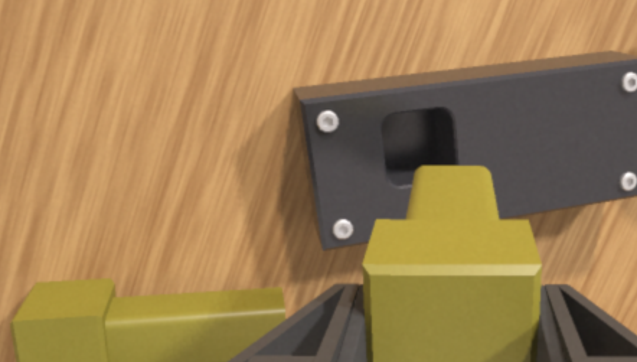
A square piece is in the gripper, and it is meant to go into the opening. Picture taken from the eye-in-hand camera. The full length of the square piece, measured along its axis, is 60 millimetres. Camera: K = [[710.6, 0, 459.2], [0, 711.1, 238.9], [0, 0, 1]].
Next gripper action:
Swing the square piece's back end 16° to the right, pivoting on its tip. Roll it 5° anticlockwise, as seen from its back end. Move the square piece 1.1 mm to the right and 4.1 mm toward the top of the picture. Then guide it straight in.
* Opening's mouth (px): x=420, y=148
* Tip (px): x=452, y=203
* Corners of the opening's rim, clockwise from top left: x=380, y=116, x=452, y=107, x=457, y=177, x=388, y=188
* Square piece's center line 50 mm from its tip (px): x=452, y=312
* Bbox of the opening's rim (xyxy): [380, 107, 457, 188]
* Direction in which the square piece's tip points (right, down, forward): [-0.01, -0.35, 0.94]
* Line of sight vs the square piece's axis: 18°
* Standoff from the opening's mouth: 32.1 mm
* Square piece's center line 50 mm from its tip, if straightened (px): x=550, y=305
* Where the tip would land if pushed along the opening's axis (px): x=416, y=164
